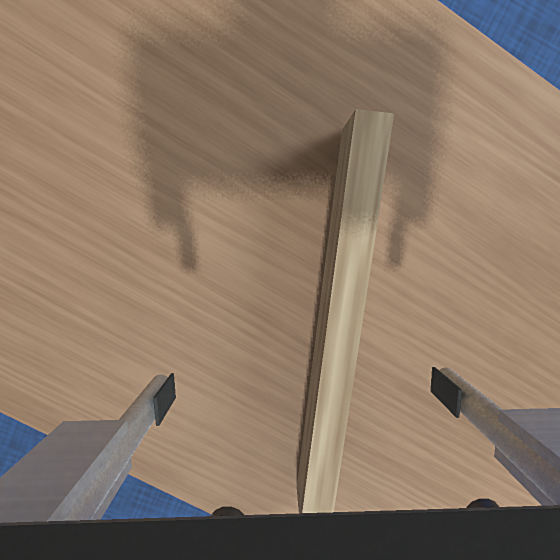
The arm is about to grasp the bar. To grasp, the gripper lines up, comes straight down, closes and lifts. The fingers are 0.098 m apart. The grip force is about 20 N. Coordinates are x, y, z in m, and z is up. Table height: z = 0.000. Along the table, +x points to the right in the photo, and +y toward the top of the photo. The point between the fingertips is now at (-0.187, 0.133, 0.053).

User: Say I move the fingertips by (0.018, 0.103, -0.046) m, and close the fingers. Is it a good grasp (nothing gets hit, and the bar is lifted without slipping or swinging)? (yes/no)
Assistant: yes

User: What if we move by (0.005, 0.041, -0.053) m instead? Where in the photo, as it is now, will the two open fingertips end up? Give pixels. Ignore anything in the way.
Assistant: (212, 264) and (395, 260)

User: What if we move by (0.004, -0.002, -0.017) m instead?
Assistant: (198, 369) and (420, 363)

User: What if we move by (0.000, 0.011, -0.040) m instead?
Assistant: (200, 325) and (392, 321)
